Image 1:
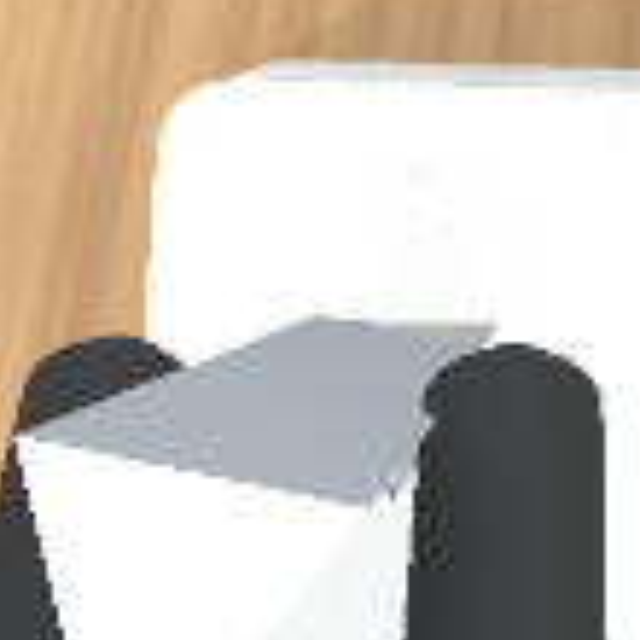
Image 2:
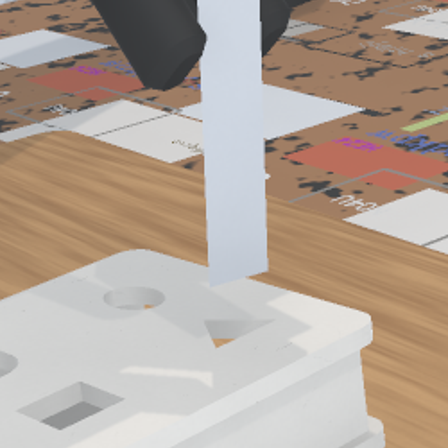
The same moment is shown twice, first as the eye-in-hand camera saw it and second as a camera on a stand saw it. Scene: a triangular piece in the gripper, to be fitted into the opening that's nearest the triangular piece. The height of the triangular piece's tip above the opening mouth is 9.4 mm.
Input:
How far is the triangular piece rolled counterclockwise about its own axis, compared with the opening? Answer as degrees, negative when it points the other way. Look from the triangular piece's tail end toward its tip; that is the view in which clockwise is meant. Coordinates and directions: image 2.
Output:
-10

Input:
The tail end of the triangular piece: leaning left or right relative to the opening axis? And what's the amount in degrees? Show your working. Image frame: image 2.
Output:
Tip at [228, 273]
30 mm back along its center line: [221, 78]
If it were straight, that would be at [202, 77]
The difference has a component of 19.0 px right
At about 7.09 px/mm, that's 19.0 / 7.09 = 2.7 mm
Its tail end leans asin(2.7 / 30) = 5° that way, so its tip points left
Answer: Right, 5°

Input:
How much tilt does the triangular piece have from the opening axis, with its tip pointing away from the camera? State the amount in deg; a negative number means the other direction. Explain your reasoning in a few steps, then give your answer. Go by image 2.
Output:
Tip at [228, 273]
30 mm back along its center line: [221, 78]
If it were straight, that would be at [202, 77]
The difference has a component of 2.3 px toward the camera
At about 1.69 px/mm, that's 2.3 / 1.69 = 1.4 mm
Its tail end leans asin(1.4 / 30) = 3° that way, so its tip points away from the camera
Answer: 3

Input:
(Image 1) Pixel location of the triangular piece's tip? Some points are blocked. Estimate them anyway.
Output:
[391, 386]

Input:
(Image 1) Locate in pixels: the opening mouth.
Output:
[397, 381]

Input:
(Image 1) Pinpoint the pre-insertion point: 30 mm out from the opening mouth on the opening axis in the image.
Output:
[363, 496]

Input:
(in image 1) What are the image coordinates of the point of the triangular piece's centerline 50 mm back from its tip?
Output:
[252, 508]

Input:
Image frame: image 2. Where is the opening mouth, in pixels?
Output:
[231, 329]

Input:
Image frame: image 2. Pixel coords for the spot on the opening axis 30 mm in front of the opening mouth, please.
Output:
[205, 138]

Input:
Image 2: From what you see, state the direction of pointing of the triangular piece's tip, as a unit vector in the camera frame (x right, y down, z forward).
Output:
[-0.01, 0.95, 0.30]

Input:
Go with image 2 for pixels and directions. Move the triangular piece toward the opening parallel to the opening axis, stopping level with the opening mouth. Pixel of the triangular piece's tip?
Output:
[236, 331]

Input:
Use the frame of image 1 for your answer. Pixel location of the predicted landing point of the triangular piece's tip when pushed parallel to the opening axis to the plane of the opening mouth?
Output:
[400, 358]

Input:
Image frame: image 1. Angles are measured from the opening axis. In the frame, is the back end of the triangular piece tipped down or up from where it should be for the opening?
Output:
up
